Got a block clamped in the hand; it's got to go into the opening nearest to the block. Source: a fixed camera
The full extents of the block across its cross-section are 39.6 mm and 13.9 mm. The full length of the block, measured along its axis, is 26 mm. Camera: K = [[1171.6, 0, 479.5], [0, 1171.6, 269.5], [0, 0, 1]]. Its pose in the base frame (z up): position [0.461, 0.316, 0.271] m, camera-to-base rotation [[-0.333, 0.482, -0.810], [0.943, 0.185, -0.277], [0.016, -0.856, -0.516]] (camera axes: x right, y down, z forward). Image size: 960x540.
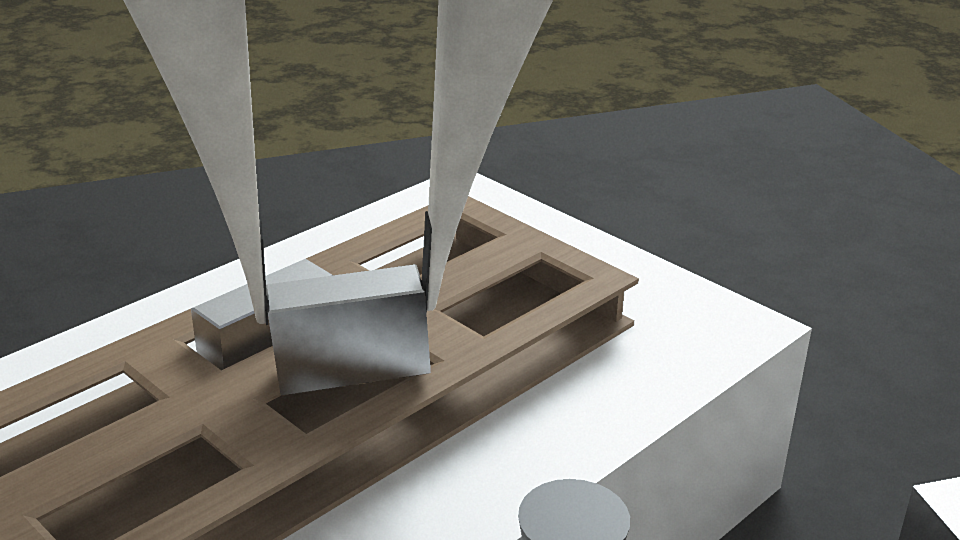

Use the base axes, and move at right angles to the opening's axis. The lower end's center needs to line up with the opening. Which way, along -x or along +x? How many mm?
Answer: 1.2 mm +x
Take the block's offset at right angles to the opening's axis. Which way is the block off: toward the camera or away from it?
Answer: Away from the camera, 0.9 mm.
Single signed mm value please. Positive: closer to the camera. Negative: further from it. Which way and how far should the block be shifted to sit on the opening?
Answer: 0.9
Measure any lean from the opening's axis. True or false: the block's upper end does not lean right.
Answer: true
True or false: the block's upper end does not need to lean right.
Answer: false
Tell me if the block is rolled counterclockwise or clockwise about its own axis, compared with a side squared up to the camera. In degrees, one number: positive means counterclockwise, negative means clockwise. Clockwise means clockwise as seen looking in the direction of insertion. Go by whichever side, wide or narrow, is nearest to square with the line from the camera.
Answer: 2
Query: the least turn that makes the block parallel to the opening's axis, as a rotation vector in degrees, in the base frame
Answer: [-3, -1, 0]
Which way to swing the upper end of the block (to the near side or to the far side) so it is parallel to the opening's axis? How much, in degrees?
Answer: 0 degrees
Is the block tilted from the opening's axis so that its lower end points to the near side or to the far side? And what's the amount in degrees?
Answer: 0 degrees
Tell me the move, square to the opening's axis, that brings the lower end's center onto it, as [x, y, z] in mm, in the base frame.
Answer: [1.2, -0.4, 0.0]
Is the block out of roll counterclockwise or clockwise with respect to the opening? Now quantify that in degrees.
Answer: 33 degrees clockwise
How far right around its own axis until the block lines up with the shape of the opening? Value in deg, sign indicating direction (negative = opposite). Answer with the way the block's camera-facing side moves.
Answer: 33
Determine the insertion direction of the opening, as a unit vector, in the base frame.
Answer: [0.00, 0.00, -1.00]
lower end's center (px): (353, 370)
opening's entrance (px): (350, 379)
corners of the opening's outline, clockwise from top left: (262, 398), (390, 333), (434, 360), (306, 431)
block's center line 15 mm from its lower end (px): (348, 324)
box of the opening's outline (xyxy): [262, 333, 434, 431]
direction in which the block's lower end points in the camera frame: [0.04, 0.86, 0.52]
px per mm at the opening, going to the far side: 2.2
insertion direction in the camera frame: [-0.02, 0.86, 0.52]
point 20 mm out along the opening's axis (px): (347, 316)
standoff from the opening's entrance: 2.1 mm
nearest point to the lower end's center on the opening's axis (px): (350, 372)
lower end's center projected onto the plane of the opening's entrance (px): (354, 377)
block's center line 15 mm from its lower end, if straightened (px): (351, 324)
